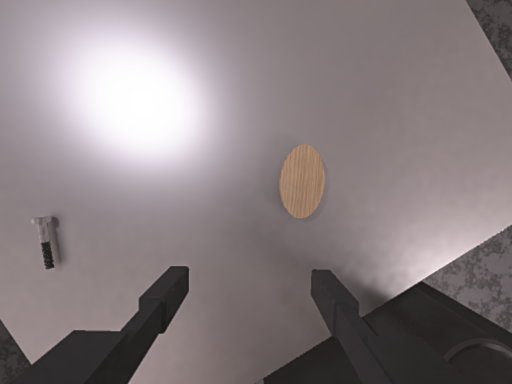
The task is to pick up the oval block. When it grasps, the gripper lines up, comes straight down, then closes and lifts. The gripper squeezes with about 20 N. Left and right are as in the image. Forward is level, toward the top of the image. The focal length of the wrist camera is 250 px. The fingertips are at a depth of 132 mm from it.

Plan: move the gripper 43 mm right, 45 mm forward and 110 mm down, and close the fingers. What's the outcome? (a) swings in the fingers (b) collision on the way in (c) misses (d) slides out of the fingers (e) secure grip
e

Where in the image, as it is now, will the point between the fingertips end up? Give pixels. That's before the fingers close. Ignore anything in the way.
(295, 190)

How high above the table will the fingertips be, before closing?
7 mm

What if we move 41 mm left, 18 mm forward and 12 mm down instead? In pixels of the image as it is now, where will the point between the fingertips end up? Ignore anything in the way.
(177, 241)

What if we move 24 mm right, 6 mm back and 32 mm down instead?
(286, 270)
